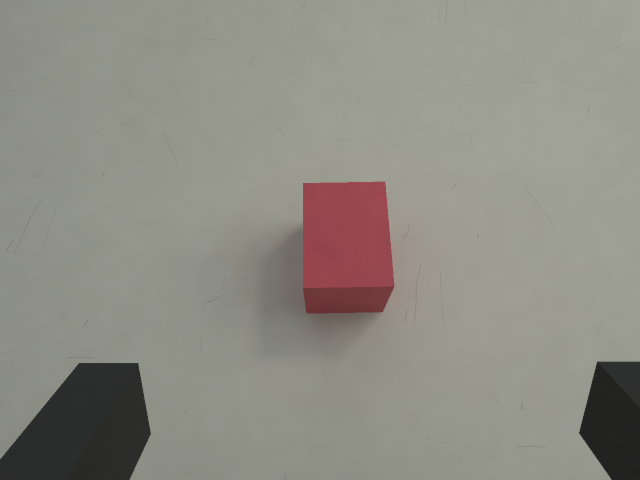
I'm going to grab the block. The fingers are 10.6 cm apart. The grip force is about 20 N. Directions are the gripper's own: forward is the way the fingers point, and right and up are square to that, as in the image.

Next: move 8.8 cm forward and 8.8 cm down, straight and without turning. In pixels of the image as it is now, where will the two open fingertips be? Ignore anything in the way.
(236, 420) and (452, 419)

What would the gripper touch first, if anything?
The table
